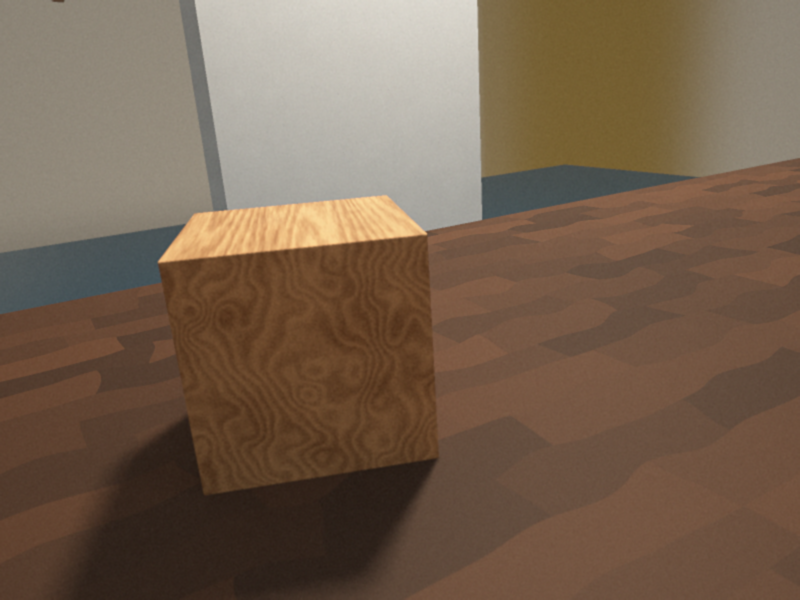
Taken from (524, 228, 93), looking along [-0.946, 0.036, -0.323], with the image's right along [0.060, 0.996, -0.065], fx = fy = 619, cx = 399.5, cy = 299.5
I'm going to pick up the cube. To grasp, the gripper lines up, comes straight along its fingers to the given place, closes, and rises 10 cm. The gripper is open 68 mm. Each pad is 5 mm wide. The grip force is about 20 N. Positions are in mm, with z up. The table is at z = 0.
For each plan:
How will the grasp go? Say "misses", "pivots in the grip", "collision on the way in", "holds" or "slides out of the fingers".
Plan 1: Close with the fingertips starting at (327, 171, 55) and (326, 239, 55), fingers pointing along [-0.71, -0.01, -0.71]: holds
